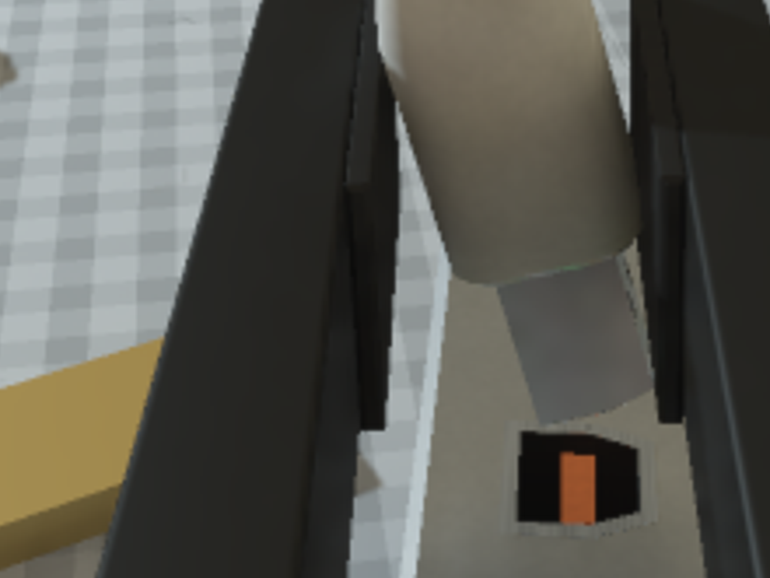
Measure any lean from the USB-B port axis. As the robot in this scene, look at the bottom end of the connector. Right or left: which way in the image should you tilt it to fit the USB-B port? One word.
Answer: left
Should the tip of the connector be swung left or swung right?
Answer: It should be swung left.
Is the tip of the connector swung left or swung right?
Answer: It's swung right.
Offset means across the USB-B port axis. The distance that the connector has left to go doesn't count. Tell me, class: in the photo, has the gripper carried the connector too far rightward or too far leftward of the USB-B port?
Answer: It has carried it too far rightward.
